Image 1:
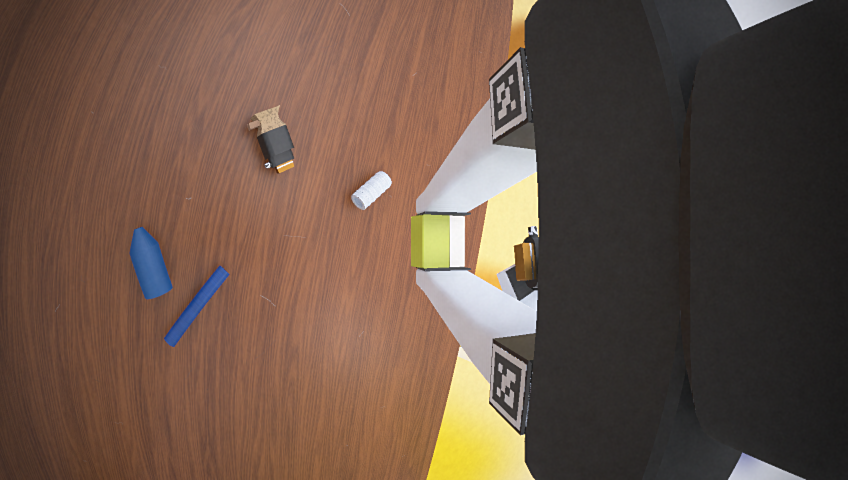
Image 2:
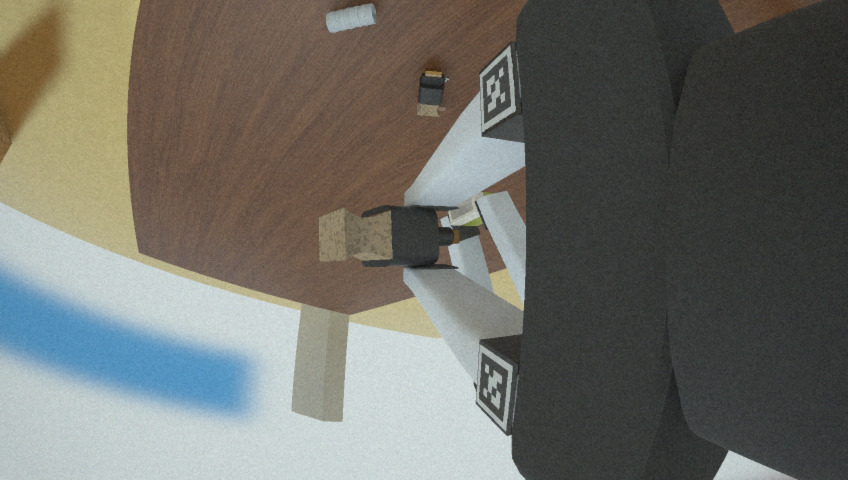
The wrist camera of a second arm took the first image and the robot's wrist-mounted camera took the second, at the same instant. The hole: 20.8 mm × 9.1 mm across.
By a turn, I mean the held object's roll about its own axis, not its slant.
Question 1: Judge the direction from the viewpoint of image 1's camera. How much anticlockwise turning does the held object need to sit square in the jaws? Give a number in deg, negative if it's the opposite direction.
+5
